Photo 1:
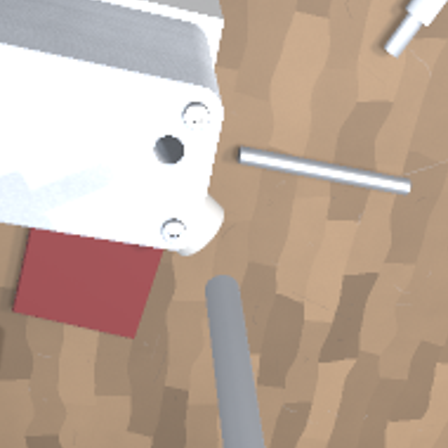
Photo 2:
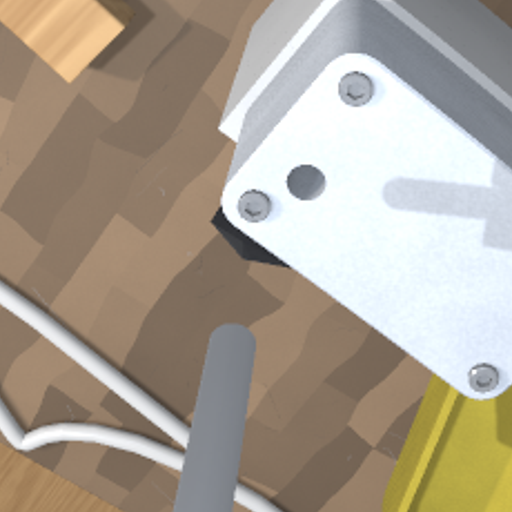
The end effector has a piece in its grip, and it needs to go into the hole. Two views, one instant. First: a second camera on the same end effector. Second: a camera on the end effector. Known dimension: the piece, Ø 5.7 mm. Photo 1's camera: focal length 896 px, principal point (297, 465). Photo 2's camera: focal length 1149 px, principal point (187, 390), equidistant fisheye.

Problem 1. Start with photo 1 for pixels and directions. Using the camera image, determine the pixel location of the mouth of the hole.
(169, 150)
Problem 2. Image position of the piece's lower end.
(221, 288)
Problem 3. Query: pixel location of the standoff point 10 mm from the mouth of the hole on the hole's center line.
(171, 172)
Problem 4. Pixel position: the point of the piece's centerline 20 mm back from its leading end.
(232, 366)
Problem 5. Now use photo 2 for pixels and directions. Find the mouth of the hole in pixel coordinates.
(306, 182)
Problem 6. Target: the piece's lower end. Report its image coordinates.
(233, 342)
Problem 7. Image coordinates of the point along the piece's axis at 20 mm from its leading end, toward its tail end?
(216, 435)
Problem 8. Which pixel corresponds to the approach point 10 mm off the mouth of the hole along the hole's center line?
(302, 208)
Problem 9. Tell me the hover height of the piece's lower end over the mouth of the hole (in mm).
53
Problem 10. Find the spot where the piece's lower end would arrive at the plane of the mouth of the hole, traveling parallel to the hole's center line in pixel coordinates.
(269, 170)
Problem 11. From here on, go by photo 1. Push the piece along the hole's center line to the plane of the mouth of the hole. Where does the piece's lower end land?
(199, 145)
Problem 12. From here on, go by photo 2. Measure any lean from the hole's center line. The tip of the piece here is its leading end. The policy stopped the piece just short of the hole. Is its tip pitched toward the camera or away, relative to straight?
Its tip is pitched away from the camera.
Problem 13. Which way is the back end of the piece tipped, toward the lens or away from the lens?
Toward the lens
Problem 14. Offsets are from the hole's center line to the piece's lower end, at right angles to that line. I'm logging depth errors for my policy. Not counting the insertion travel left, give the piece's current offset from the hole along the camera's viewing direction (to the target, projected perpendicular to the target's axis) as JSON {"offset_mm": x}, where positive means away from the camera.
{"offset_mm": -1}
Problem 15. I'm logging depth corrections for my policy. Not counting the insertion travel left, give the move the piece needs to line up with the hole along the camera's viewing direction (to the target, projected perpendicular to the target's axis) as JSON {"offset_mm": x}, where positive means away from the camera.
{"offset_mm": 1}
